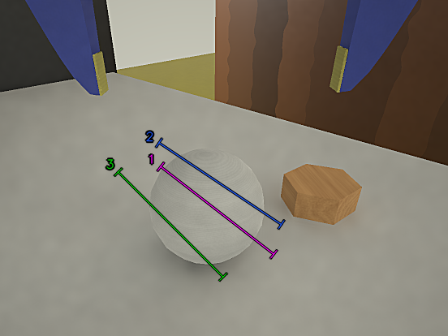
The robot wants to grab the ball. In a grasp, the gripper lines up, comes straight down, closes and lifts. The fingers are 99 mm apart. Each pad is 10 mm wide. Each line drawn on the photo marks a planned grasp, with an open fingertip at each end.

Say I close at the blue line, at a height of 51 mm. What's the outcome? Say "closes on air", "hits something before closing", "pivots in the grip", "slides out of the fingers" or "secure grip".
slides out of the fingers
